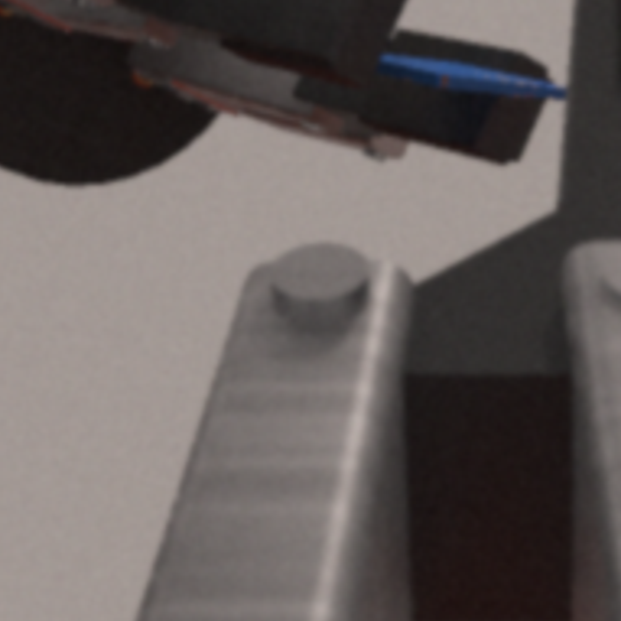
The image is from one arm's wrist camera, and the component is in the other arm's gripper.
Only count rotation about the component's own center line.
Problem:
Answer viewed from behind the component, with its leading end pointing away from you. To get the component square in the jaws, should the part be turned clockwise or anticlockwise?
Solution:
Anticlockwise

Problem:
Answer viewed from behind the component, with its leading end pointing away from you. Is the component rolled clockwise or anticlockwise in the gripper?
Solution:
Clockwise

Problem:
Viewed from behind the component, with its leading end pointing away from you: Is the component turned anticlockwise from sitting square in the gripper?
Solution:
No
